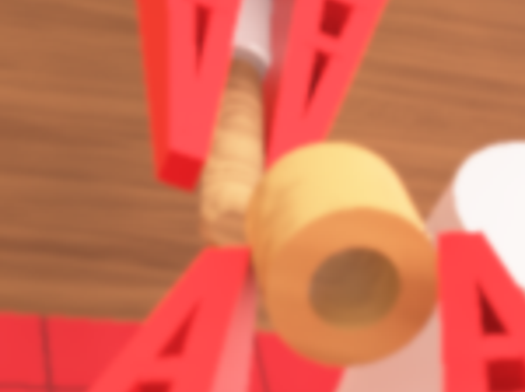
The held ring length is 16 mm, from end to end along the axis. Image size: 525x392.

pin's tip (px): x=232, y=230
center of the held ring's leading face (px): x=325, y=218
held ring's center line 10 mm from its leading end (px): x=343, y=262
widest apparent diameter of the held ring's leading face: 163 px
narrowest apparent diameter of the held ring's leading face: 146 px
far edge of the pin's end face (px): x=233, y=250
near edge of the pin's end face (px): x=231, y=210
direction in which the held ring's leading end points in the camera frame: [-0.19, -0.49, 0.85]
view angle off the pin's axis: 26°
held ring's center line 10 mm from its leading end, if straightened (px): x=330, y=264
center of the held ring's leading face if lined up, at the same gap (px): x=231, y=266
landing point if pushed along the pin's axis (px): x=322, y=184
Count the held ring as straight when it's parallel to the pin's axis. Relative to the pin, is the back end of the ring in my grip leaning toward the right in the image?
Yes
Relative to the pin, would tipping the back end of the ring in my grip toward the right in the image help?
No
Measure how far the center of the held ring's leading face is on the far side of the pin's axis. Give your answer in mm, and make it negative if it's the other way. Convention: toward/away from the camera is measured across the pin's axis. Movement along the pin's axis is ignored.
-5
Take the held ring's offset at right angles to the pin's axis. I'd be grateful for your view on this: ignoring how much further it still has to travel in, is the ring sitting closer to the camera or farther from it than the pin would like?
closer
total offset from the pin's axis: 11 mm
